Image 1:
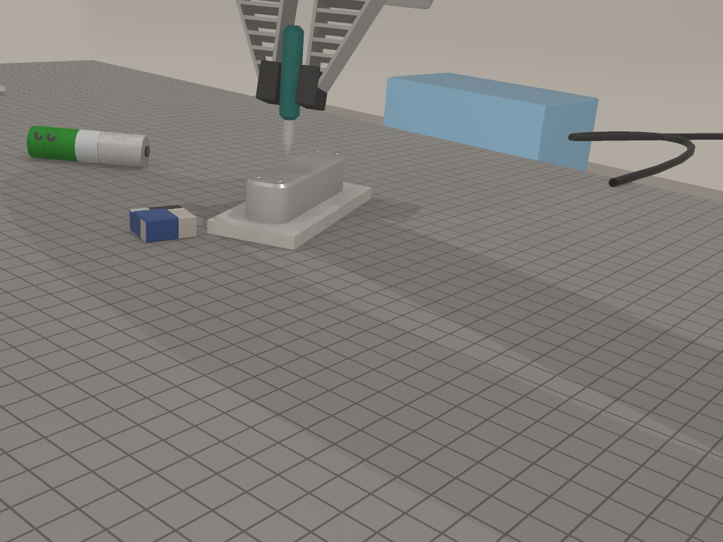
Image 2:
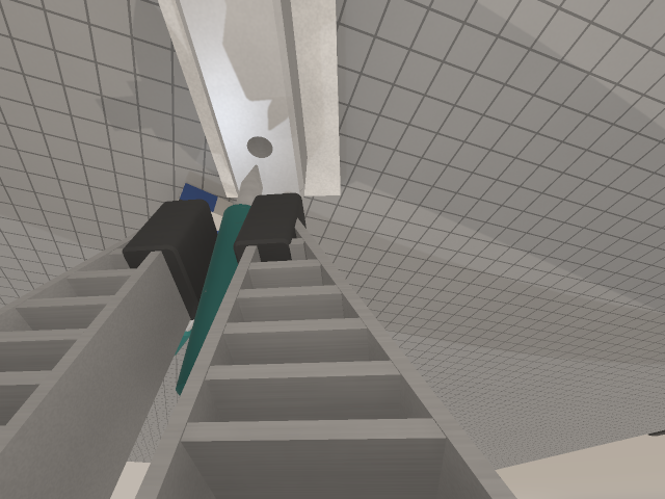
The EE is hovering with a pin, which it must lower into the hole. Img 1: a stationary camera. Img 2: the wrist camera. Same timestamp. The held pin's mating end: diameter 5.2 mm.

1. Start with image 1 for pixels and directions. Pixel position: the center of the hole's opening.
[285, 172]
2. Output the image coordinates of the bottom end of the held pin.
[287, 154]
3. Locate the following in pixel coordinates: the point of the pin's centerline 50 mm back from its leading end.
[292, 45]
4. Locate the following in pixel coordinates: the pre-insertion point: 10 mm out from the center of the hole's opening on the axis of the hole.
[286, 151]
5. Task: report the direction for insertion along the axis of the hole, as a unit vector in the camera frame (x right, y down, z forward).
[-0.08, 0.94, 0.34]
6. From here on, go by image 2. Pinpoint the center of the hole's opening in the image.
[259, 147]
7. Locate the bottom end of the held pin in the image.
[256, 166]
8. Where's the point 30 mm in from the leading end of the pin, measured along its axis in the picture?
[235, 259]
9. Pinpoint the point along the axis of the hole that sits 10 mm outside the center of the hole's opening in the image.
[254, 171]
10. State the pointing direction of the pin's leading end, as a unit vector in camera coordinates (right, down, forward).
[0.01, -0.78, 0.63]
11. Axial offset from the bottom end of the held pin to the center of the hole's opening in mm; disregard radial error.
8.5 mm
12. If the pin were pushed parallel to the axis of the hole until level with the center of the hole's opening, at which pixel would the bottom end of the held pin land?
[260, 146]
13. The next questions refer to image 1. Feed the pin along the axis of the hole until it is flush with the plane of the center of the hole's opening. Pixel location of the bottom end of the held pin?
[286, 172]
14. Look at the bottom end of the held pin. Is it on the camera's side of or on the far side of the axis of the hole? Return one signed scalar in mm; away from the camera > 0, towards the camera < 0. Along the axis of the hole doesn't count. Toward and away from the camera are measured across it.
0.3
